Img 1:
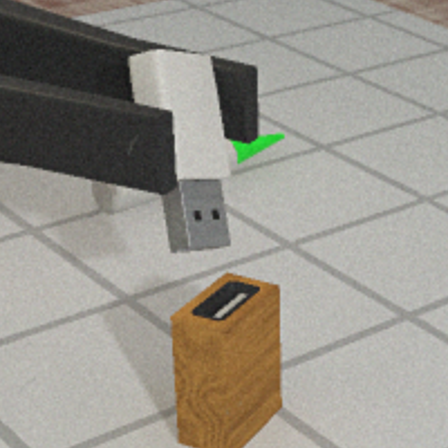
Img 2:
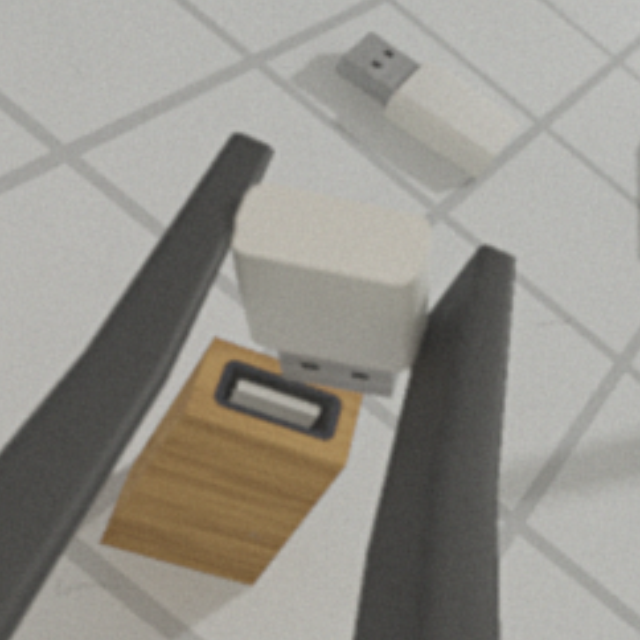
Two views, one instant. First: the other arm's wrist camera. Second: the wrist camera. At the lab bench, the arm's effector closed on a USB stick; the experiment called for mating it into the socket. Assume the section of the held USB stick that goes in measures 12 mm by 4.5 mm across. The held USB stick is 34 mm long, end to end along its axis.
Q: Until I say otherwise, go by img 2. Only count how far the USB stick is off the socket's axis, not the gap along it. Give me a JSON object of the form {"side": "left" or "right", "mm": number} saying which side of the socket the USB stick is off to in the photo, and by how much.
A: {"side": "right", "mm": 3.8}
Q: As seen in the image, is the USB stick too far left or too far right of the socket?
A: Too far right
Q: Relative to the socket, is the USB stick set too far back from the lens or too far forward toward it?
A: Too far forward toward the lens, 1.6 mm.
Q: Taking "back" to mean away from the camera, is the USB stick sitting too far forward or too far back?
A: too far forward
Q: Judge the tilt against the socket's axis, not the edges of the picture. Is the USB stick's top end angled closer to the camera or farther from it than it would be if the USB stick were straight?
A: It's angled closer to the camera.
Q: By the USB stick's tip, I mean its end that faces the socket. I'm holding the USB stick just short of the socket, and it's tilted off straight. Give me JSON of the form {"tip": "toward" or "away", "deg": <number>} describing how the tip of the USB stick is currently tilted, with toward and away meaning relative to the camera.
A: {"tip": "away", "deg": 27}
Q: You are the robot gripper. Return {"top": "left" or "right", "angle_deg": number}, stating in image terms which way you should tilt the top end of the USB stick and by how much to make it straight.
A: {"top": "right", "angle_deg": 14}
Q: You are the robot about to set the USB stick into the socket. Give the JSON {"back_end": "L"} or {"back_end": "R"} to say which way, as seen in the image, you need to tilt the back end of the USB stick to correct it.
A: {"back_end": "R"}
